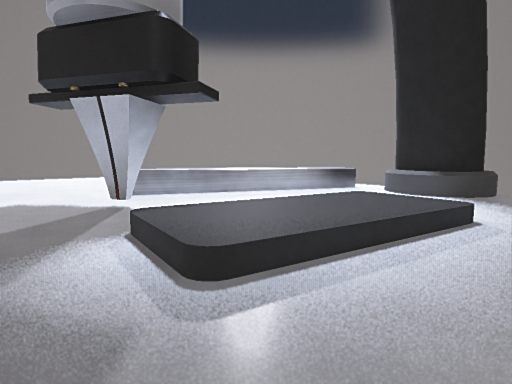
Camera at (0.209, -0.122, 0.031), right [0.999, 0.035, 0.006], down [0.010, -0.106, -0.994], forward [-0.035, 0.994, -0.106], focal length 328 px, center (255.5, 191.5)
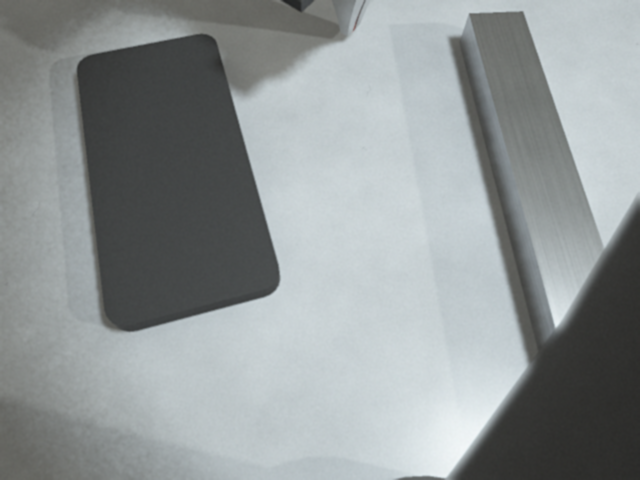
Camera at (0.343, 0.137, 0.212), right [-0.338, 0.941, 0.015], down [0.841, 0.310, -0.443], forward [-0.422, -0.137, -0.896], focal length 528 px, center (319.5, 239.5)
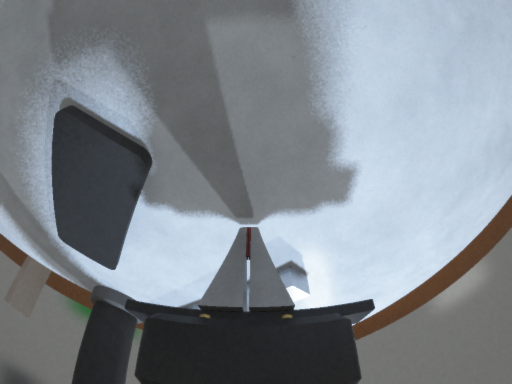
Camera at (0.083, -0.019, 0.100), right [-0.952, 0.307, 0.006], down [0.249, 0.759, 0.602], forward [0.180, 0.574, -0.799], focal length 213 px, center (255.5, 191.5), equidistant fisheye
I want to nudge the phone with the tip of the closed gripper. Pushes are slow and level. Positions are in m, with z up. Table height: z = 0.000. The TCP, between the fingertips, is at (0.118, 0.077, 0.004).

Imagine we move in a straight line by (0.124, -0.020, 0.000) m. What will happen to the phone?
It slides, and turns clockwise by about 15° (seen from above).

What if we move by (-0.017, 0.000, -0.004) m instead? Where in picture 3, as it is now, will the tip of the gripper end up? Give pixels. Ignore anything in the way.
(274, 218)

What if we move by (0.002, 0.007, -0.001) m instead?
(250, 235)

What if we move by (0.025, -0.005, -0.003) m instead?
(211, 228)
